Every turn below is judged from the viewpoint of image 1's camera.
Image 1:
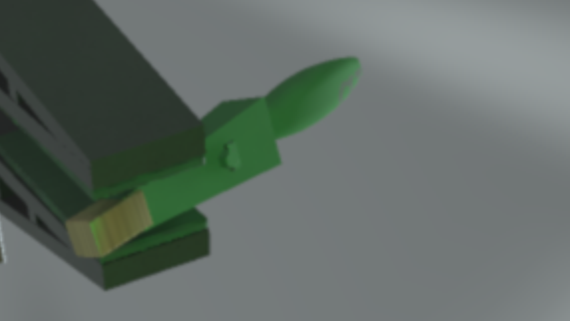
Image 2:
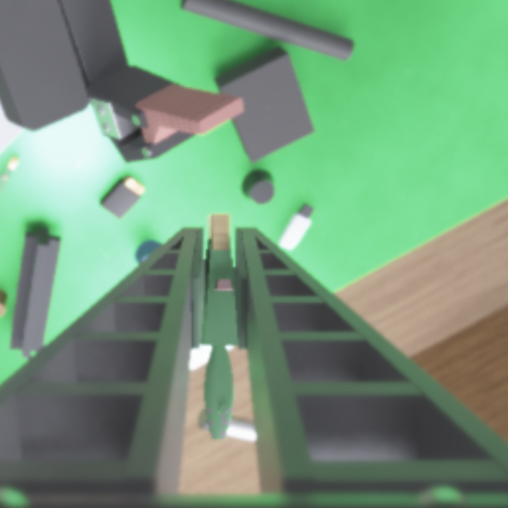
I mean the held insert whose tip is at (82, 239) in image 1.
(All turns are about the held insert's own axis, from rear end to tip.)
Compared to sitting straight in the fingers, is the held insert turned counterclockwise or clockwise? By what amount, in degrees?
counterclockwise, 17 deg
